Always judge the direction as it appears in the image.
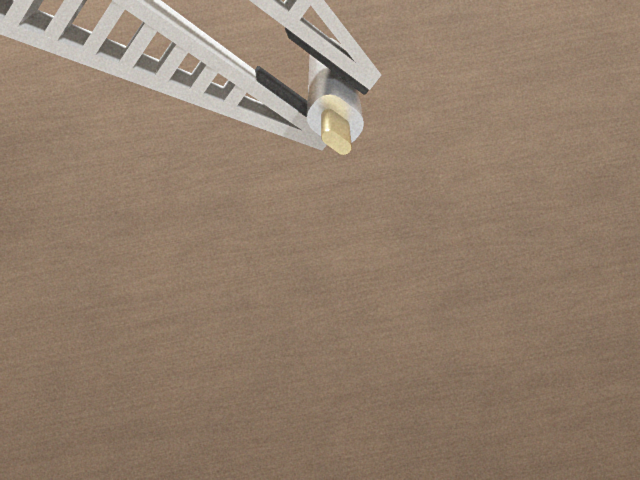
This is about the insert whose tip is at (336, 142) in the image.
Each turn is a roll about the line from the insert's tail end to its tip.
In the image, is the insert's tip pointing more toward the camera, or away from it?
Toward

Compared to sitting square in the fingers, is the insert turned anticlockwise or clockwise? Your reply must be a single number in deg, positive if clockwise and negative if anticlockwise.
0
